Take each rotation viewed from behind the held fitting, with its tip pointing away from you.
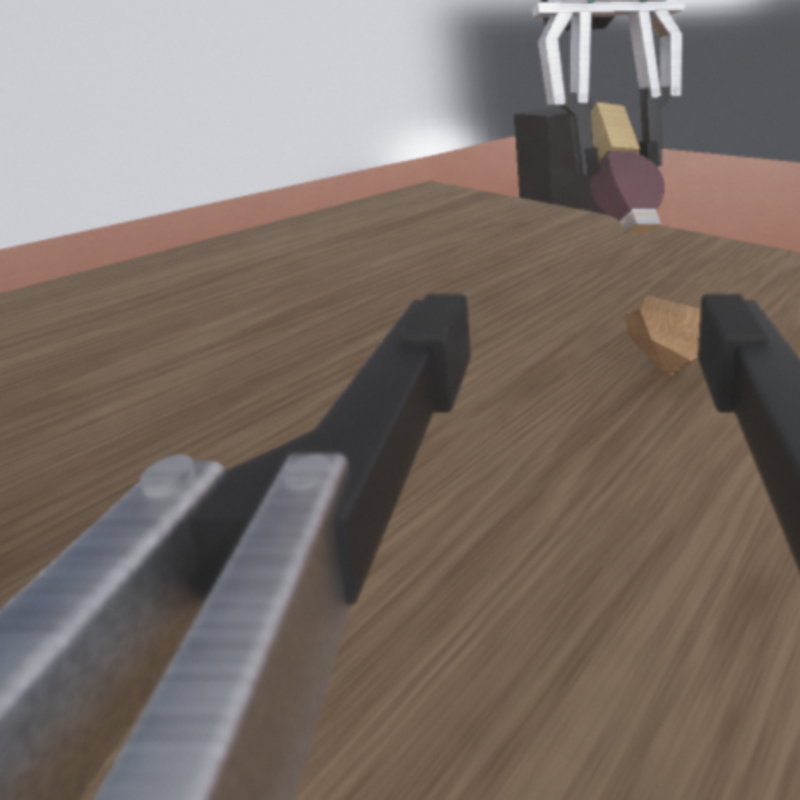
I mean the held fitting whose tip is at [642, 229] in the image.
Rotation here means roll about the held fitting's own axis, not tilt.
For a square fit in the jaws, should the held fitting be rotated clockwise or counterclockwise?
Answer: Clockwise
